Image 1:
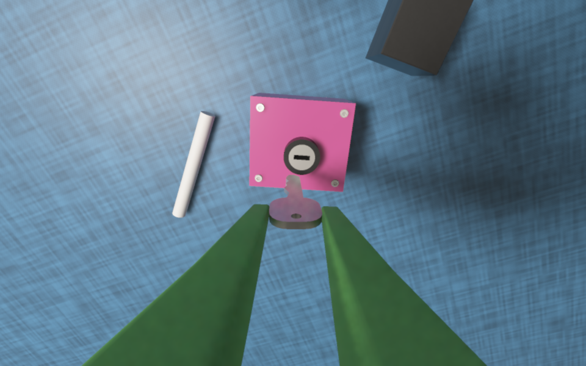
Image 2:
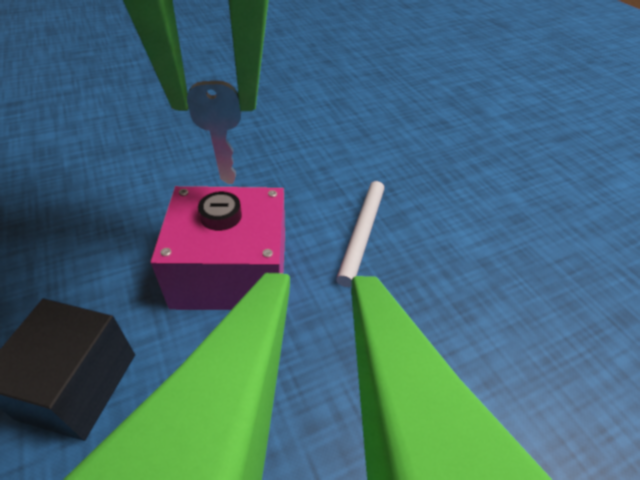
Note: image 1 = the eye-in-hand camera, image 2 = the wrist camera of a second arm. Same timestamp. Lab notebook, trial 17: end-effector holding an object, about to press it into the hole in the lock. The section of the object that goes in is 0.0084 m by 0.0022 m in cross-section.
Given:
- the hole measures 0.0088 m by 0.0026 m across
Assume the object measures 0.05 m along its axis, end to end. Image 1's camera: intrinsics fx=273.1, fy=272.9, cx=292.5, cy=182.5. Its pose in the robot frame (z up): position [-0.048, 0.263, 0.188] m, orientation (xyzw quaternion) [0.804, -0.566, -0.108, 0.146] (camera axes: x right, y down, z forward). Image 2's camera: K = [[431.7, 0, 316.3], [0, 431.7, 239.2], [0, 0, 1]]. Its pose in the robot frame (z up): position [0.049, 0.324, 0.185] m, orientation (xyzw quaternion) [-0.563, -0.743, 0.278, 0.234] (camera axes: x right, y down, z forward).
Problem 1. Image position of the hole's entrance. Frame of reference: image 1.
(301,157)
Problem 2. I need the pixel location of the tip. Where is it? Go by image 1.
(291,176)
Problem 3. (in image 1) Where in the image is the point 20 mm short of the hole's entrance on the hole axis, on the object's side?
(302,168)
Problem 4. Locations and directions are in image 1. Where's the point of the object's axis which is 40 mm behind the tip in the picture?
(295,212)
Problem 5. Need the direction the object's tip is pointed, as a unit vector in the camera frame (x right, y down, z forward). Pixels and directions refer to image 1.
[-0.05, -0.38, 0.92]
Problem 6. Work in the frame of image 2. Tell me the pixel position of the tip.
(230,182)
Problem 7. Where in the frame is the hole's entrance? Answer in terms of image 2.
(219,205)
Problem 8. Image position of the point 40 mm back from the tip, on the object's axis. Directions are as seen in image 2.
(214,105)
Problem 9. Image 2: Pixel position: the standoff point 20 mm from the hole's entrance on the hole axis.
(213,171)
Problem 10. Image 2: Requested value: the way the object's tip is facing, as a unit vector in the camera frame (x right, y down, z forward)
[0.02, 0.69, 0.72]
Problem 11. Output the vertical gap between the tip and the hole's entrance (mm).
6.4 mm
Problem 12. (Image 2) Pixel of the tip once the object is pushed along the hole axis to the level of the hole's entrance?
(232,192)
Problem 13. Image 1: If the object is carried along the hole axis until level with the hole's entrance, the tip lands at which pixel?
(291,172)
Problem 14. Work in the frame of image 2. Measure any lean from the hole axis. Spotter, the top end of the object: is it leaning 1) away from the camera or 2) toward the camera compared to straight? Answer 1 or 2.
1
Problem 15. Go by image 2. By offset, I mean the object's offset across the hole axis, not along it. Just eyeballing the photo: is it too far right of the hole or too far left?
It's too far right.
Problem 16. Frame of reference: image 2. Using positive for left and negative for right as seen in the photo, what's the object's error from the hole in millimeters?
-7.0 mm
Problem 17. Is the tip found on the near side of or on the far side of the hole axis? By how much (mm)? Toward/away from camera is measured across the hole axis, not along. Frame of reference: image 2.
Far side, 7.7 mm
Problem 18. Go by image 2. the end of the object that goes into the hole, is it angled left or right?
right
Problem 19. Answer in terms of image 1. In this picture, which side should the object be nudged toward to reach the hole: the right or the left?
It should be nudged toward the right.
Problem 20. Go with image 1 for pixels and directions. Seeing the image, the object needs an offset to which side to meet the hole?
The right
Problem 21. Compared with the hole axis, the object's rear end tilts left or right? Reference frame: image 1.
Right
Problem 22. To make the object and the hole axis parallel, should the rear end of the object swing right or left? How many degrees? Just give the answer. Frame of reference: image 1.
Left, 3.1°
